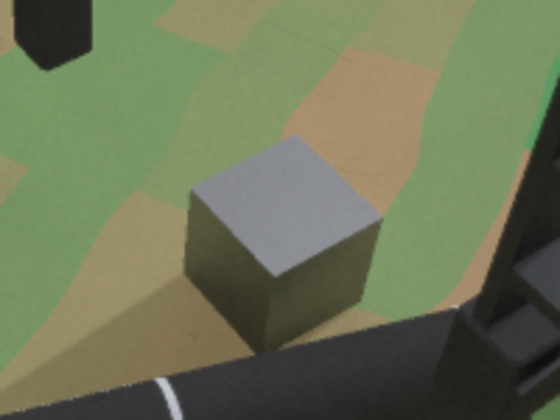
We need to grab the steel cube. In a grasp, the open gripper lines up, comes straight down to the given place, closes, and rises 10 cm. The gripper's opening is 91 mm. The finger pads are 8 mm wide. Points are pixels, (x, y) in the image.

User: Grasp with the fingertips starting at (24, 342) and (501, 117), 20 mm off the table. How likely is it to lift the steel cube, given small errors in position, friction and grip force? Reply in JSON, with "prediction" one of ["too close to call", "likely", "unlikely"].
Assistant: {"prediction": "too close to call"}
